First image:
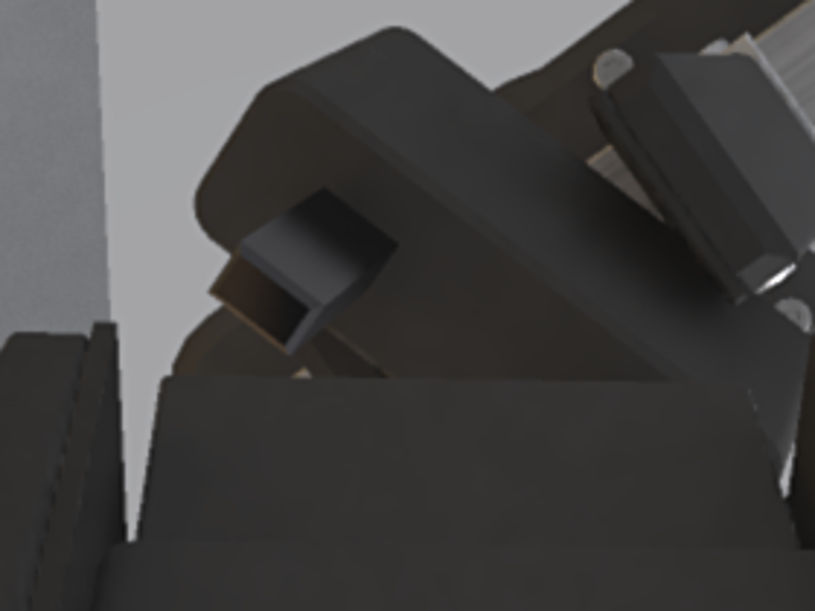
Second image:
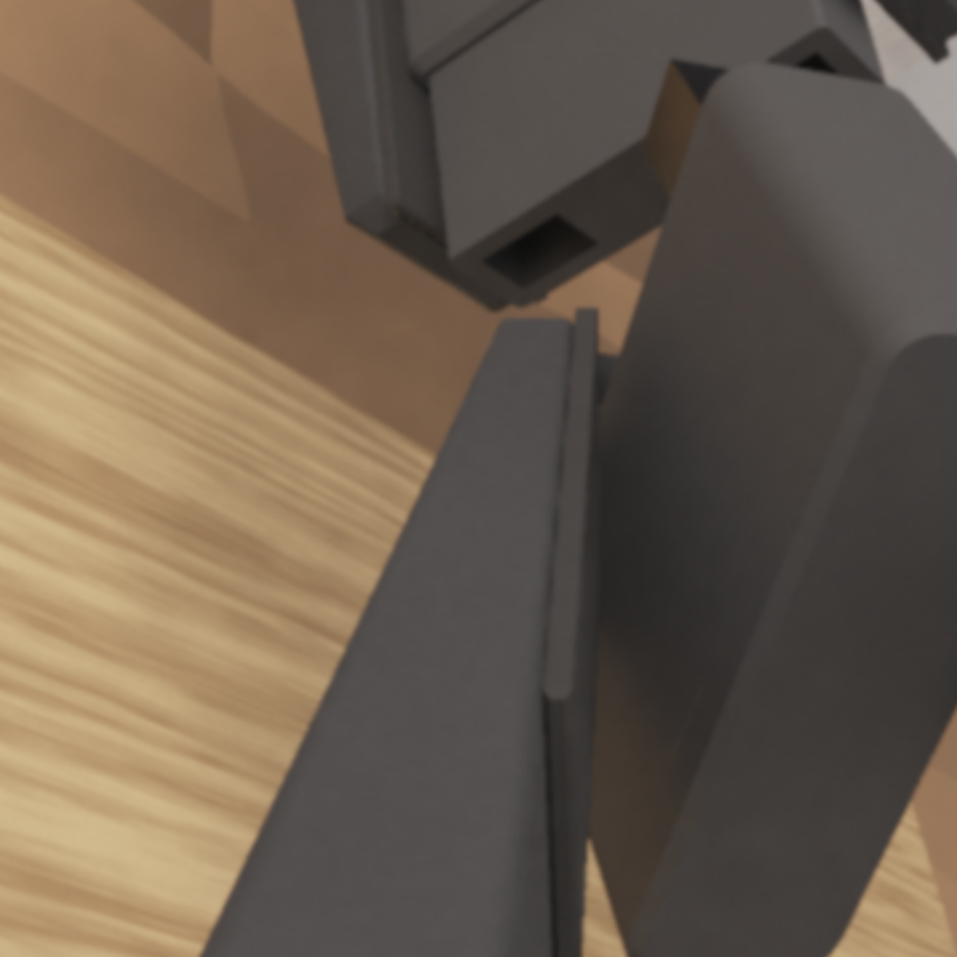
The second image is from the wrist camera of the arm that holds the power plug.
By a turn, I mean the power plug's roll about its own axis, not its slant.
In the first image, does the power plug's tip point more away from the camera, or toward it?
Toward

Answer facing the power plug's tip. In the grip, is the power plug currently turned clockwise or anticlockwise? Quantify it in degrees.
17.5 degrees anticlockwise

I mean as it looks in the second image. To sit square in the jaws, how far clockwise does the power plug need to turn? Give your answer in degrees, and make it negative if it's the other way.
-17.5

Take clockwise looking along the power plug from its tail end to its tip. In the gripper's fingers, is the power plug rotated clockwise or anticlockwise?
Clockwise

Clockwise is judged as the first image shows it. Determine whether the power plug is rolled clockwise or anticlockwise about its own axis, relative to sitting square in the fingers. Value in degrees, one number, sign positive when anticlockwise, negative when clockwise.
17.5
